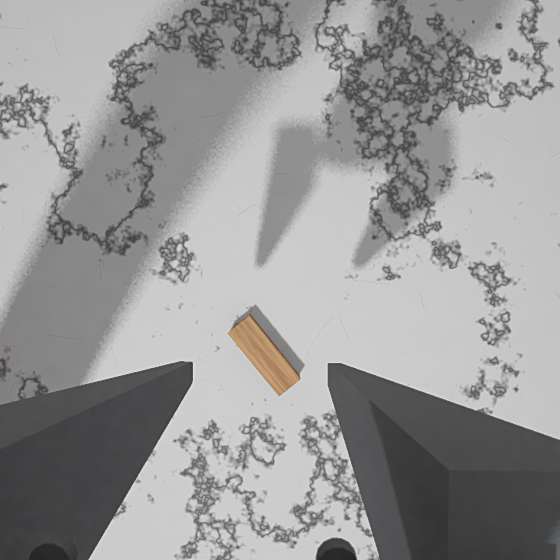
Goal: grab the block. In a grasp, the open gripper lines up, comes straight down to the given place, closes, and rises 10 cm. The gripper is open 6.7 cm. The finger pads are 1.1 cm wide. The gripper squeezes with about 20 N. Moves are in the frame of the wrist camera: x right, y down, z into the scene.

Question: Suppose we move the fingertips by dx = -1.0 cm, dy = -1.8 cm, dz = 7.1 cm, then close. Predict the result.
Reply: It slips out as the fingers close.

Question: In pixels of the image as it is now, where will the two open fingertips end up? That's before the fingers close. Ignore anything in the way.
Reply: [209, 316] and [298, 317]

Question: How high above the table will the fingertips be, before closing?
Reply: 0.8 cm
